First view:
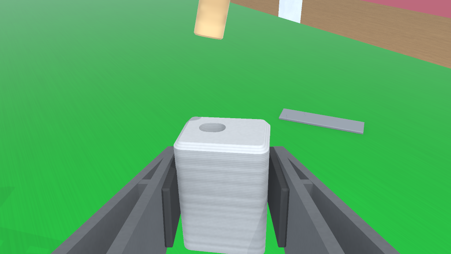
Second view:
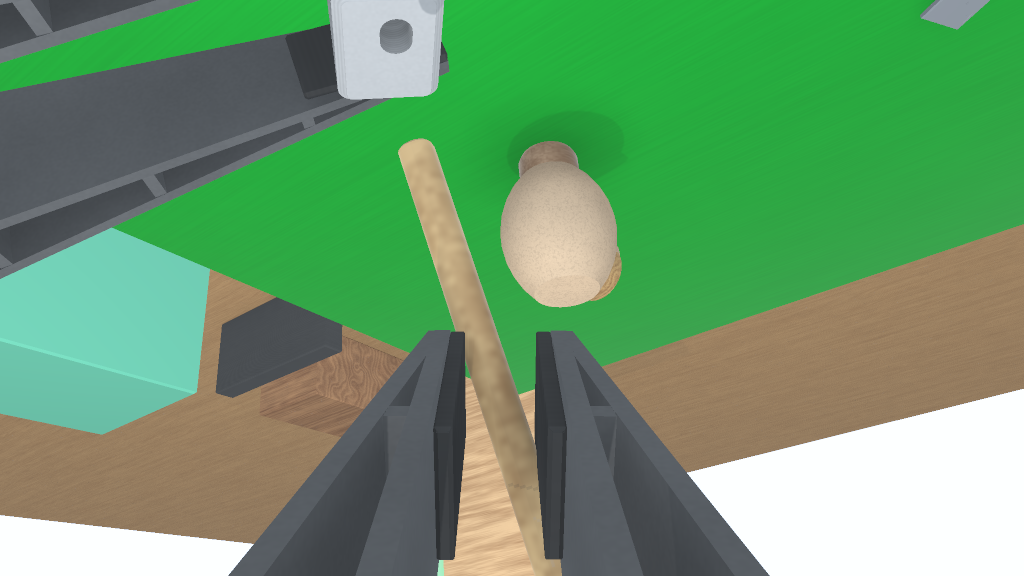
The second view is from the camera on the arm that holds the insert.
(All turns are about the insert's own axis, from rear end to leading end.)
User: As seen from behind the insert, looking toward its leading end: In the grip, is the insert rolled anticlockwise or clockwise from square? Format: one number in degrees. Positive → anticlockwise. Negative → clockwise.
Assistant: +12.0
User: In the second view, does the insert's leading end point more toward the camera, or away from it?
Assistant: away
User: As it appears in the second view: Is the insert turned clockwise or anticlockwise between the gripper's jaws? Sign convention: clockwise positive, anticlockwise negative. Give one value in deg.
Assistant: -12.0
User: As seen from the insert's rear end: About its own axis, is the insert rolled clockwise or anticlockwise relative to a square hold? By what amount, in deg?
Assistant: 12.0° anticlockwise
